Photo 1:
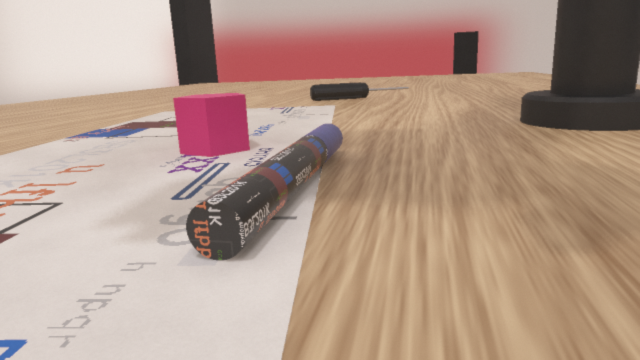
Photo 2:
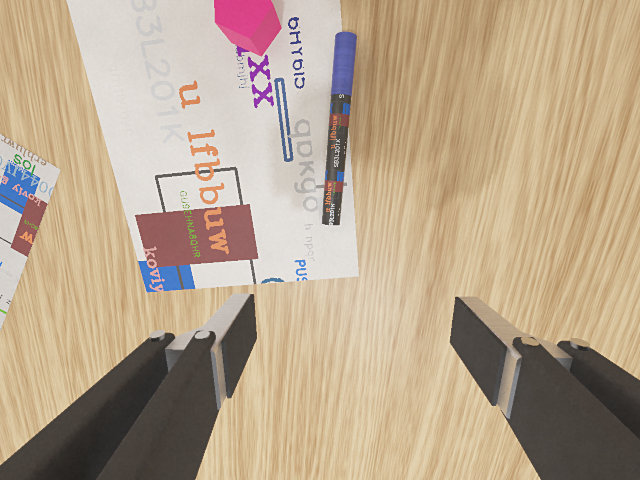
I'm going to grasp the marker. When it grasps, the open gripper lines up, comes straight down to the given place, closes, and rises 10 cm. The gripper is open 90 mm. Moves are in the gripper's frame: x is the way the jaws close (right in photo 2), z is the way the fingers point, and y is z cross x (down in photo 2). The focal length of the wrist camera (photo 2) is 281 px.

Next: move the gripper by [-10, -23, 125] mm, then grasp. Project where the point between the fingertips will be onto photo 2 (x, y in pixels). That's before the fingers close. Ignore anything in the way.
[331, 219]

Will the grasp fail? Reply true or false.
false
